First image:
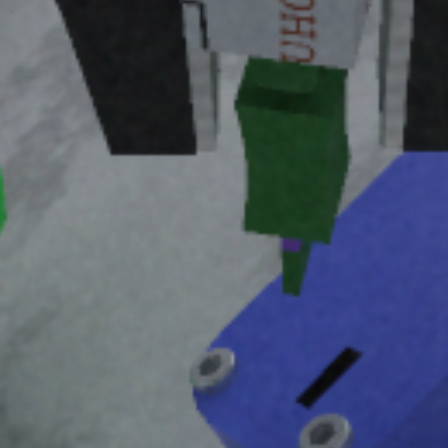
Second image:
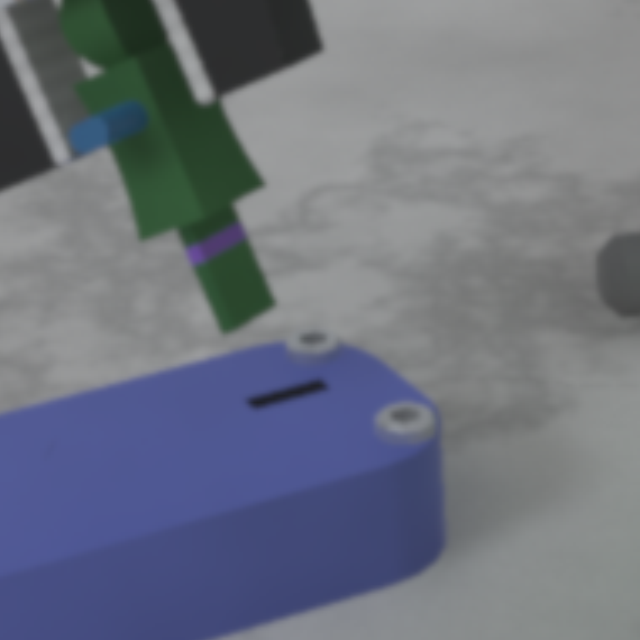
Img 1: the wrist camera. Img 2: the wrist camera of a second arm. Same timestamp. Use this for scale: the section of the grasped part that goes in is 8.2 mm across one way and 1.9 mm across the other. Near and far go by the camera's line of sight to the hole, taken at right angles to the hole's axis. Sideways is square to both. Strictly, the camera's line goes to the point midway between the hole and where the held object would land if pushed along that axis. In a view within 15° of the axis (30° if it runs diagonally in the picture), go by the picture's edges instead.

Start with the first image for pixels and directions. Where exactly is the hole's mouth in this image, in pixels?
(328, 377)
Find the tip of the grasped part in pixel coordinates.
(298, 267)
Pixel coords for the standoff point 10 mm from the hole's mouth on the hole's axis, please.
(292, 319)
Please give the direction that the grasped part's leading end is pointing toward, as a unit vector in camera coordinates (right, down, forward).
[0.01, 0.50, 0.86]
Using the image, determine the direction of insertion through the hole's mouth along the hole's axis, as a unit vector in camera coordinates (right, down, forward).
[0.41, 0.59, 0.69]
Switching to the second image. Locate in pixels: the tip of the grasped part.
(250, 320)
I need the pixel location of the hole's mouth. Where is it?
(287, 394)
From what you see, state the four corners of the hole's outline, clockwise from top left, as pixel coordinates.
(244, 399), (320, 378), (331, 388), (254, 409)
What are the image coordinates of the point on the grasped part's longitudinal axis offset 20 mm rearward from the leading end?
(174, 144)
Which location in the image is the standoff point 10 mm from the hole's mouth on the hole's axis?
(281, 311)
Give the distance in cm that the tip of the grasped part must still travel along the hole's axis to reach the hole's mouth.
1.17 cm
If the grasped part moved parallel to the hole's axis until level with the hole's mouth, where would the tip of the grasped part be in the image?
(258, 419)
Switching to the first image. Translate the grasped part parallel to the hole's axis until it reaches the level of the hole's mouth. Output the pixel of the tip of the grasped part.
(339, 336)
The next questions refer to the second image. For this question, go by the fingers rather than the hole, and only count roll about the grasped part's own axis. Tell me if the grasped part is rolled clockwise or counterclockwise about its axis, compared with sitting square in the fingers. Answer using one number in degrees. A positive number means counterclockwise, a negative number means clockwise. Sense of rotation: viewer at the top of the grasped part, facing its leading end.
-12
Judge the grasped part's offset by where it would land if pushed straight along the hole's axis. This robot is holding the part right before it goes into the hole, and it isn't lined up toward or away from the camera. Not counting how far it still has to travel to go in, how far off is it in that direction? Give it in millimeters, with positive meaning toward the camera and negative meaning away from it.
+5.3 mm
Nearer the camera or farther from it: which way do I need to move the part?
Farther from it.
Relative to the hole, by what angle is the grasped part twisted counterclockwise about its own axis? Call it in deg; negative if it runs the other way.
35
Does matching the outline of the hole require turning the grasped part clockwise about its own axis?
yes
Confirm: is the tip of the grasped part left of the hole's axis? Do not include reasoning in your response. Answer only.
yes
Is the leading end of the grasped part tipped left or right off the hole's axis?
right
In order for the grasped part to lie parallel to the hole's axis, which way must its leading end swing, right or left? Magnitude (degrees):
18° left
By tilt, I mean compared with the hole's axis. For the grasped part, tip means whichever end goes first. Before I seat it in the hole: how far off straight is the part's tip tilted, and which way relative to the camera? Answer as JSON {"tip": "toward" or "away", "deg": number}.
{"tip": "toward", "deg": 18}
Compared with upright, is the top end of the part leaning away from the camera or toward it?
away
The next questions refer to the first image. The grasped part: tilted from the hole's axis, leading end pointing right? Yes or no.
no
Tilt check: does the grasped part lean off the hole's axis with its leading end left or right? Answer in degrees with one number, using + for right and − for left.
-18
